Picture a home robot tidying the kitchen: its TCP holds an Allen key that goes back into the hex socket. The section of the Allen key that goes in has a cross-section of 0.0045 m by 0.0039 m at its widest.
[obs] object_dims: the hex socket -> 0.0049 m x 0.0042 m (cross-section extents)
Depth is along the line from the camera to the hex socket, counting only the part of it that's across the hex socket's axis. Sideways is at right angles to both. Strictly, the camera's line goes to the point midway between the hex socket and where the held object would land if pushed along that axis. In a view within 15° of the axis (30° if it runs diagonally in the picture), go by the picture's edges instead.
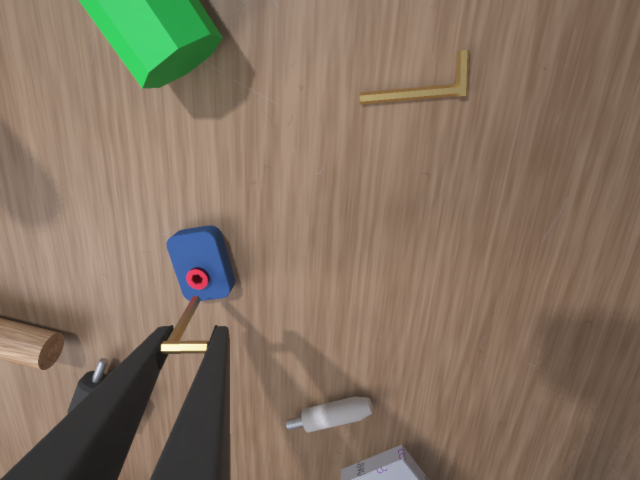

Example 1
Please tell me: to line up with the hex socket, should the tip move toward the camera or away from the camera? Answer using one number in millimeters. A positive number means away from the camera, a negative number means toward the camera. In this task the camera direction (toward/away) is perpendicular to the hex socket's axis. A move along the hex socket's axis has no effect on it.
-4.9
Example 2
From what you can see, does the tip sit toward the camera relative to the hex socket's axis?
No
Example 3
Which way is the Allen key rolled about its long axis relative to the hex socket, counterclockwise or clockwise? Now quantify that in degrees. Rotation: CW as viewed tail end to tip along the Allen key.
Unclear from this view: somewhere between 23 degrees clockwise and 5 degrees counterclockwise. A closer look or another angle would help.
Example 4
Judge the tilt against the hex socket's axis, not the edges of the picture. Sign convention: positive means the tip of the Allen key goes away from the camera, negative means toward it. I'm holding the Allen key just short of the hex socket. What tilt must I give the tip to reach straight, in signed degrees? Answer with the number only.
-8
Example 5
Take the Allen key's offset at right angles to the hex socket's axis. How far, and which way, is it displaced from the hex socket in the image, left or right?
5.3 mm right
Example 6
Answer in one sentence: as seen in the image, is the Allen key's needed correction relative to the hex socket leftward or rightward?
Its needed correction is leftward.
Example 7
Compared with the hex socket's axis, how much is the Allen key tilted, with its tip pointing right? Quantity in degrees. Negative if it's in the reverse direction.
-4
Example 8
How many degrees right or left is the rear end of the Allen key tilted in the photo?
4° right.
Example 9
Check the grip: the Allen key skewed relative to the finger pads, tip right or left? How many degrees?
Left, 2 degrees
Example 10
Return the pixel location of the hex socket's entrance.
(197, 279)
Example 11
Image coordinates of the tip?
(196, 299)
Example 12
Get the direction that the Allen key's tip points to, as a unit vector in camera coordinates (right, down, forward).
[-0.04, -0.30, 0.95]
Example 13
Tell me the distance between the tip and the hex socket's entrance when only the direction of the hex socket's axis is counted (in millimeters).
5.6 mm
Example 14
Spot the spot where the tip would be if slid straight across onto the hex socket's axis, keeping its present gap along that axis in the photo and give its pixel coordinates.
(192, 285)
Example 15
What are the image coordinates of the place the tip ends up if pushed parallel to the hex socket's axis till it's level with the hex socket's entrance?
(200, 293)
